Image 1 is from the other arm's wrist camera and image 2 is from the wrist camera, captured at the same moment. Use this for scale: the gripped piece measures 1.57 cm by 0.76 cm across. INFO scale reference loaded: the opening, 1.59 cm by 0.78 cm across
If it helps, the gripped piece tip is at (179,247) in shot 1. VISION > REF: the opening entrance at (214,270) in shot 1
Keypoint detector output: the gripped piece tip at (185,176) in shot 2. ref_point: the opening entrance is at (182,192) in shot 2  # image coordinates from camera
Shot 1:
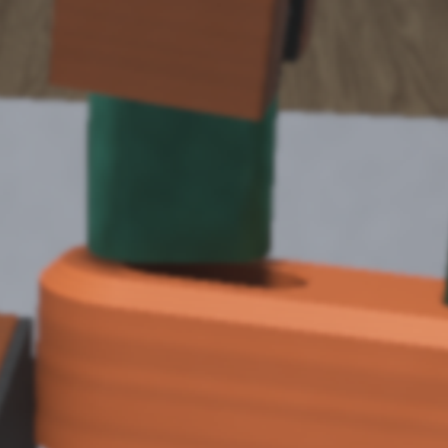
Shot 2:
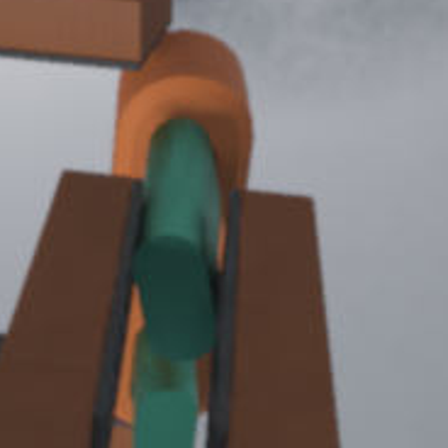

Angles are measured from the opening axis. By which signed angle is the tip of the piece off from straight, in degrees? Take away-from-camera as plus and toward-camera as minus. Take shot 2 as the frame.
+2°
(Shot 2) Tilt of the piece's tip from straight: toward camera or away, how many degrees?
Away, 2°
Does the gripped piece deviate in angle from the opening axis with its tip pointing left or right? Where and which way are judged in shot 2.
Right
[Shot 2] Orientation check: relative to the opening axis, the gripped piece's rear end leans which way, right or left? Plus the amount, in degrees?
Left, 4 degrees
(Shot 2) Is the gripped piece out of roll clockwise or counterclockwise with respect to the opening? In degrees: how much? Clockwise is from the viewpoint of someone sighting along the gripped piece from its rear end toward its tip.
Counterclockwise, 14 degrees
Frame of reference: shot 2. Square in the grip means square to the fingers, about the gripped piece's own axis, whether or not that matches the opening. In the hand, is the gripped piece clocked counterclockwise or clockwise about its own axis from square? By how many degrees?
Counterclockwise, 15 degrees
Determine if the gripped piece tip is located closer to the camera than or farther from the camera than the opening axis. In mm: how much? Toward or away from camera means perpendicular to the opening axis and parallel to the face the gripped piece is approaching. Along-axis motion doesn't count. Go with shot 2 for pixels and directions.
Closer, 3.1 mm
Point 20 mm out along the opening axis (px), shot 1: (233,32)
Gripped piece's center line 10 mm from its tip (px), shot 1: (182,132)
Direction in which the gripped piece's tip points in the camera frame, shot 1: [-0.04, 0.92, 0.40]
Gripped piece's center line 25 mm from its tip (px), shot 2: (176,282)
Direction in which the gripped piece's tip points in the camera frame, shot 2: [0.08, -0.50, 0.86]
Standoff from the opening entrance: 1.5 mm
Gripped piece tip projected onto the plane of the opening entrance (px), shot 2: (184,169)
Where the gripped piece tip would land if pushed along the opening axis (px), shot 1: (178,265)
